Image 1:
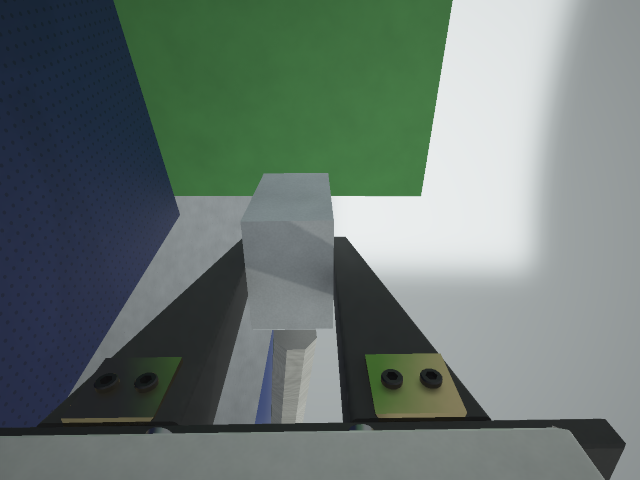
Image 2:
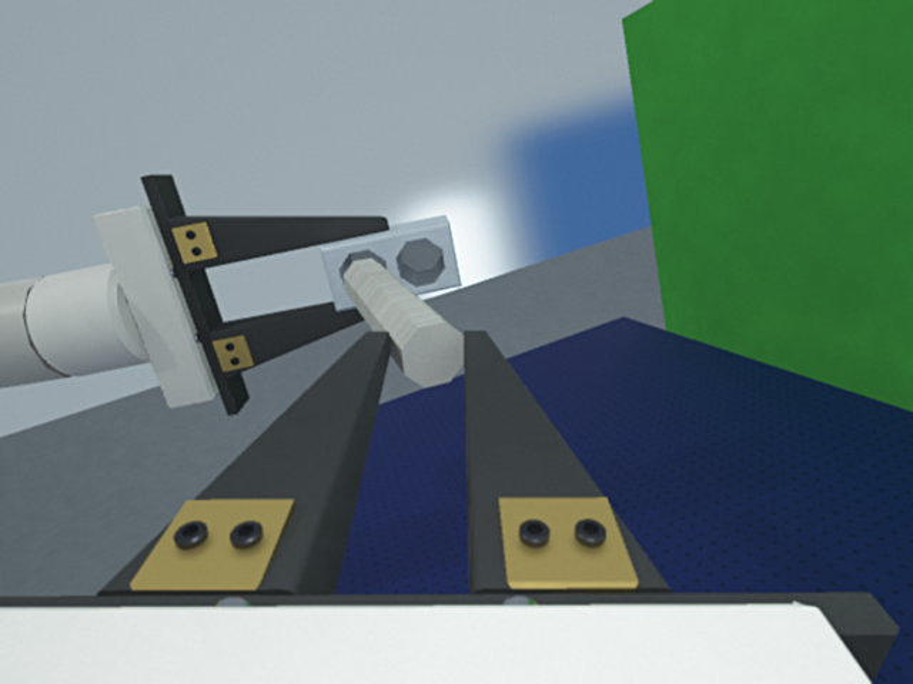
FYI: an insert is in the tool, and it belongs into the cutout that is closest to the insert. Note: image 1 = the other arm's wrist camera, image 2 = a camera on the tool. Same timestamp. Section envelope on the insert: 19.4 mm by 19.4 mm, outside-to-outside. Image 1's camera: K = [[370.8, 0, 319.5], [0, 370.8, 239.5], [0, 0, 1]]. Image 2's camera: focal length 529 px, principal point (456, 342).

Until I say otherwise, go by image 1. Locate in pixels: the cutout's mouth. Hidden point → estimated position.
(293, 305)
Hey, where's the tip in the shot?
(295, 330)
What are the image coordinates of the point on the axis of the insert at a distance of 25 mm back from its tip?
(292, 360)
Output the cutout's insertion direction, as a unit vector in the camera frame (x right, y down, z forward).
[-0.01, -0.91, -0.42]
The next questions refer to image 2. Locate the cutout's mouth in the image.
(364, 275)
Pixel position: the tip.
(365, 280)
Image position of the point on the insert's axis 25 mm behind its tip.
(378, 294)
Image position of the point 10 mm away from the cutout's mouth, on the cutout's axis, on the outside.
(362, 279)
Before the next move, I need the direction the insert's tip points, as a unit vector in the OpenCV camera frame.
[-0.36, -0.33, 0.87]
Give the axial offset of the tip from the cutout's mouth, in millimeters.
15.4
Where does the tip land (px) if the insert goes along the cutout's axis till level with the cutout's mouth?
(369, 274)
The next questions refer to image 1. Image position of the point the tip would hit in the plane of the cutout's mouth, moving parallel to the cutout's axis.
(293, 302)
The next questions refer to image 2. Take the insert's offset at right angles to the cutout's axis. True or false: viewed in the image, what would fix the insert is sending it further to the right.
False
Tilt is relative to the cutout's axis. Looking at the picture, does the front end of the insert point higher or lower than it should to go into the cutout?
higher
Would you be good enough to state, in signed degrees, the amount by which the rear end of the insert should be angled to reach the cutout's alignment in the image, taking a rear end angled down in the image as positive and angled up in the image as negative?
-3°
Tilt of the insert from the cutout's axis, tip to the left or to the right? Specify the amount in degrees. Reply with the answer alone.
17° left
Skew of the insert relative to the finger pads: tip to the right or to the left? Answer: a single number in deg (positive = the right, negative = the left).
-21
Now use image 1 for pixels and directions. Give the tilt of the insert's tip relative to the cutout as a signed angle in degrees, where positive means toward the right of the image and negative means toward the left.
+5°
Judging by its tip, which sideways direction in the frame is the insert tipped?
Right
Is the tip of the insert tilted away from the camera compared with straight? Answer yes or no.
no
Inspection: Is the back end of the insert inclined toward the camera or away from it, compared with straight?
The back end is inclined 17° away from the camera.
